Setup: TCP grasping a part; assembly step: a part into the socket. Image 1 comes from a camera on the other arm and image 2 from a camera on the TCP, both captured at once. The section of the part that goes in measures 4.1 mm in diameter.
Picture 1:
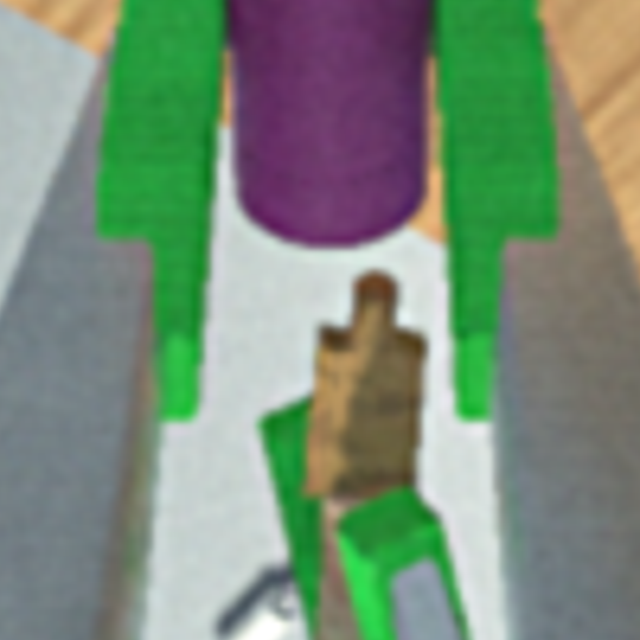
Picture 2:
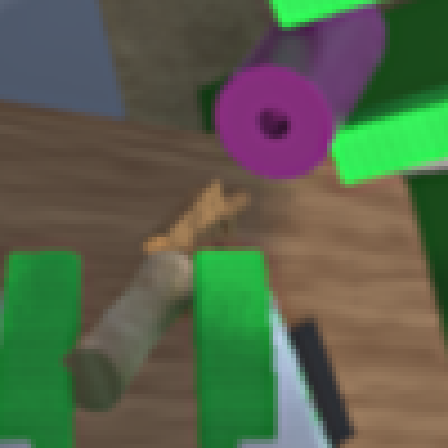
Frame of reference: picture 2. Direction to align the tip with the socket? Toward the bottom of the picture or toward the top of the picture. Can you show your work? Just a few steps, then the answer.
Tip at (234, 199), socket at (272, 124)
Gap along the axis ≈ 13.7 mm
Pushed straight in, it lands at (263, 155)
Its miss has a component of 32.4 px toward the bottom of the picture
Scale that way ≈ 6.85 px/mm
Offset = 32.4 / 6.85 = 4.7 mm
Answer: up
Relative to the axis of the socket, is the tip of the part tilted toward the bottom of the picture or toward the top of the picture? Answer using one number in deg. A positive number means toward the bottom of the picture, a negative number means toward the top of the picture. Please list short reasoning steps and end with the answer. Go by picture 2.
Tip at (234, 199)
30 mm back along its center line: (151, 304)
If it were straight, that would be at (159, 316)
The difference has a component of 10.7 px toward the top of the picture
At about 8.04 px/mm, that's 10.7 / 8.04 = 1.3 mm
Its tail end leans asin(1.3 / 30) = 2° that way, so its tip points toward the bottom of the picture
Answer: 2
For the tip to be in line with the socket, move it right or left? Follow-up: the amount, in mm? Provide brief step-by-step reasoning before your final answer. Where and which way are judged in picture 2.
Tip at (234, 199), socket at (272, 124)
Gap along the axis ≈ 13.7 mm
Pushed straight in, it lands at (263, 155)
Its miss has a component of 8.9 px left
Scale that way ≈ 7.29 px/mm
Offset = 8.9 / 7.29 = 1.2 mm
Answer: right, 1.2 mm
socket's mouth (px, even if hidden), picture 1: (331, 184)
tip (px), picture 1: (376, 285)
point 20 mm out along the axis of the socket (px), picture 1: (331, 366)
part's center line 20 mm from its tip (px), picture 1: (363, 454)
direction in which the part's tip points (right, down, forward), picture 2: [0.35, -0.23, 0.91]
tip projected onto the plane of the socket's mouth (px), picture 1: (377, 160)
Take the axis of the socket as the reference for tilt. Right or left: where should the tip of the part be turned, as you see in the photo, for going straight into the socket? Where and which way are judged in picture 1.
left
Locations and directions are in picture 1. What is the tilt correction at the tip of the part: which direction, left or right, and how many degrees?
Left, 3°
